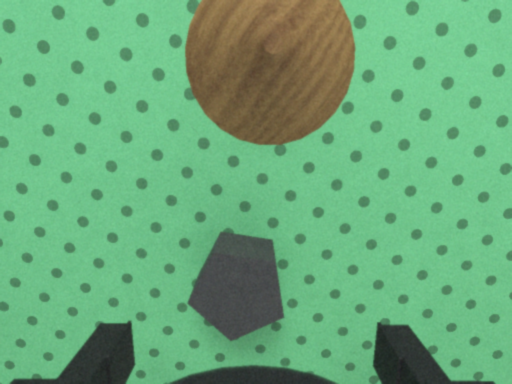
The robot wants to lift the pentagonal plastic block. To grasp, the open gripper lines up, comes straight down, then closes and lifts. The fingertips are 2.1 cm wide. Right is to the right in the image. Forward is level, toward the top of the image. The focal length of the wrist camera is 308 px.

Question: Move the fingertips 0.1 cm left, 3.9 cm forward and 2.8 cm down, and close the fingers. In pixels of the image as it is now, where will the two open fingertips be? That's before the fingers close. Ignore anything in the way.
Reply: [146, 228] and [356, 230]

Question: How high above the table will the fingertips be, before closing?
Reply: 2.0 cm

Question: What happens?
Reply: A finger catches its edge, and pushes it aside.

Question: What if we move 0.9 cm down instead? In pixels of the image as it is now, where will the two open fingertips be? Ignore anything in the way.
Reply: [142, 327] and [366, 328]

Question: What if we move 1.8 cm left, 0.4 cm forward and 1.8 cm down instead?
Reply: [109, 308] and [322, 309]
